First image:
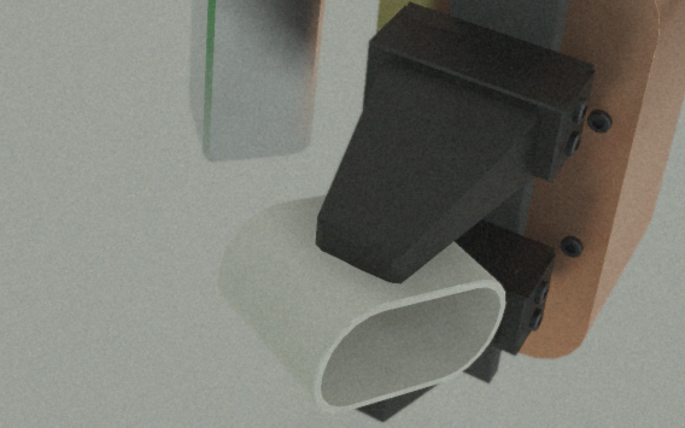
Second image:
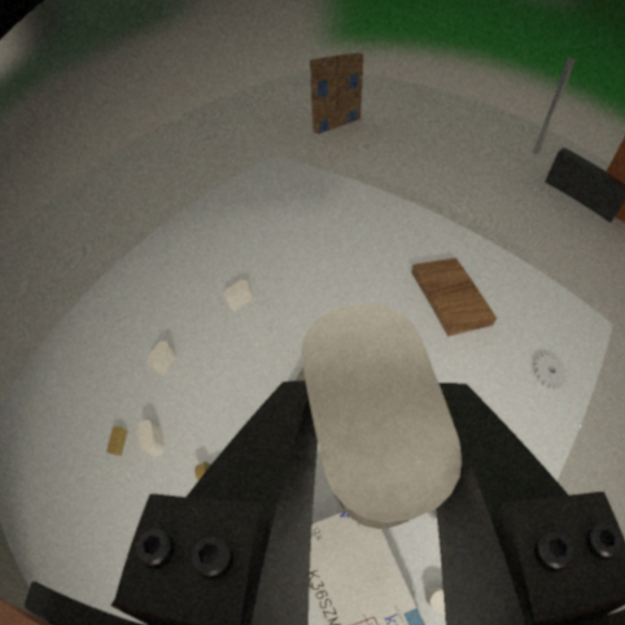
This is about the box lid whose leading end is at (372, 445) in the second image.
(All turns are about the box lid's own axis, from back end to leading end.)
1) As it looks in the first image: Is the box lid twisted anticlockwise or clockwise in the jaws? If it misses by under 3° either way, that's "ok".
Clockwise

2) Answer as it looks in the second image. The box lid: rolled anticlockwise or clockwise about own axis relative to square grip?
Anticlockwise

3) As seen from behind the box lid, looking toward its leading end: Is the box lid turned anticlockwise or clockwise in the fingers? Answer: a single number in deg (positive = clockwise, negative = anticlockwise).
-14

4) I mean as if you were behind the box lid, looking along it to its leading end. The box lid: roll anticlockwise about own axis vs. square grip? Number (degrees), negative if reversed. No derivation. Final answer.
14
